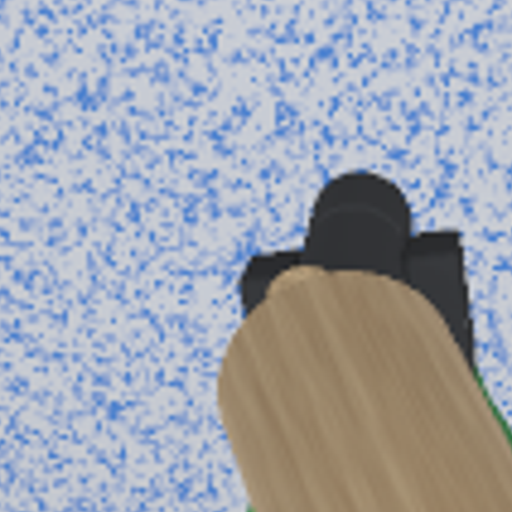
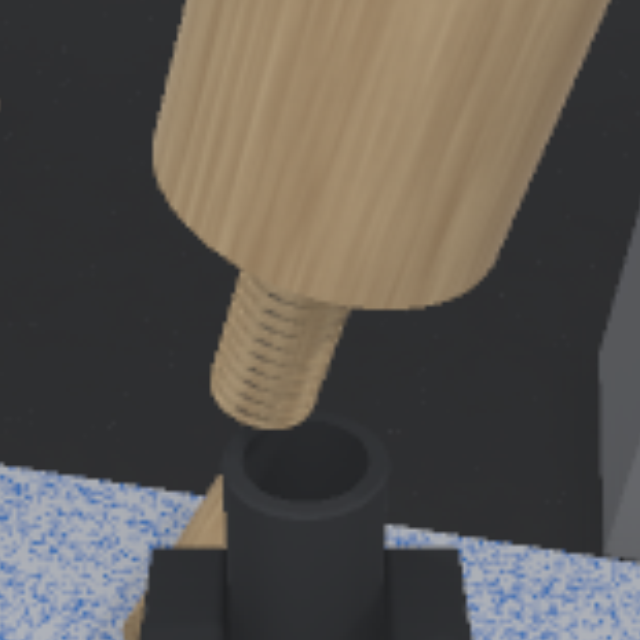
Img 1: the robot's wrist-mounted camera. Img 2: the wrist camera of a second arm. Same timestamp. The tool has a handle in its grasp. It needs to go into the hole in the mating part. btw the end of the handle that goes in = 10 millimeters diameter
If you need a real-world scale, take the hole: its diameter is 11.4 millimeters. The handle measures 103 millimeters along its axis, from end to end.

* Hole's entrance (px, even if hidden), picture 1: (343, 329)
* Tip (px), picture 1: (302, 301)
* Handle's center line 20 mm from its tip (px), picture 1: (334, 376)
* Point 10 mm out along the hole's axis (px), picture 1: (337, 361)
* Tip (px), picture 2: (261, 393)
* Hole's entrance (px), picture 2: (305, 459)
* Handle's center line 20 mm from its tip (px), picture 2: (321, 214)
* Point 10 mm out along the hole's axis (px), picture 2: (305, 368)
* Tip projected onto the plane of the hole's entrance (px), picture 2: (261, 420)
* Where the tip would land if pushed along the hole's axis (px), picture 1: (304, 291)
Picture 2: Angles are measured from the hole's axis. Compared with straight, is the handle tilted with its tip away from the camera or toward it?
It's tilted with its tip away from the camera.
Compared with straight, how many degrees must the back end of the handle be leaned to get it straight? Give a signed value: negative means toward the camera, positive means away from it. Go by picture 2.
+6°
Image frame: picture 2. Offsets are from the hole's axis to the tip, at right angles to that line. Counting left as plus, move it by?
-4 mm
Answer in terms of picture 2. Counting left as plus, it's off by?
4 mm
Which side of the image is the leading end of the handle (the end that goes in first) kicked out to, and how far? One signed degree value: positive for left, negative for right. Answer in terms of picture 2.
15°
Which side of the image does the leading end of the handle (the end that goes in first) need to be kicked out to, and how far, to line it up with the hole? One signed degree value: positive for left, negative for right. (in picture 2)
-15°
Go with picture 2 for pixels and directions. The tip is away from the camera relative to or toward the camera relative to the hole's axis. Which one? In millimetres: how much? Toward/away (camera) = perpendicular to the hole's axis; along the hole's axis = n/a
6 mm away
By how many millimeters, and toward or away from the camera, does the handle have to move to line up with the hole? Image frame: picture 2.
6 mm toward the camera.
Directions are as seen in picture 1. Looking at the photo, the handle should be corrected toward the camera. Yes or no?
No
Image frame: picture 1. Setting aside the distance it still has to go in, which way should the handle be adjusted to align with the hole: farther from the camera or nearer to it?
Farther
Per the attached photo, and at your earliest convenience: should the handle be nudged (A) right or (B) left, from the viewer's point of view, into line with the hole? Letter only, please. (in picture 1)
A
